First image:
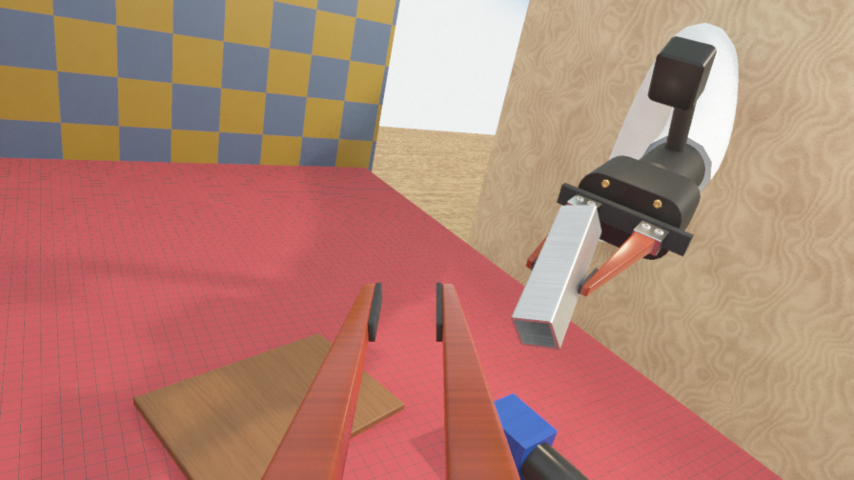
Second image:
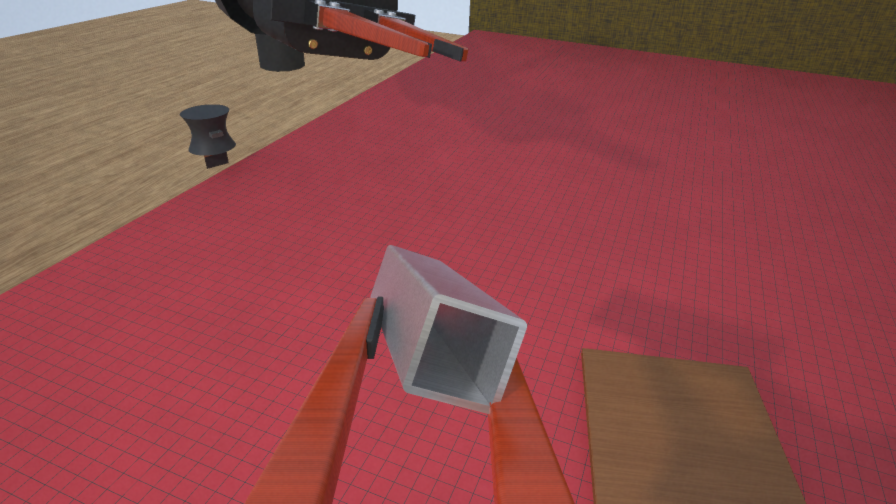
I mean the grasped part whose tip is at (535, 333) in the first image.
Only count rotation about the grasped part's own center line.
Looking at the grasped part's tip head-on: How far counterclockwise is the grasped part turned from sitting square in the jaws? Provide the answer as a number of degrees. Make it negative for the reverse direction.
20

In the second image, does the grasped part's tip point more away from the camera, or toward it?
away
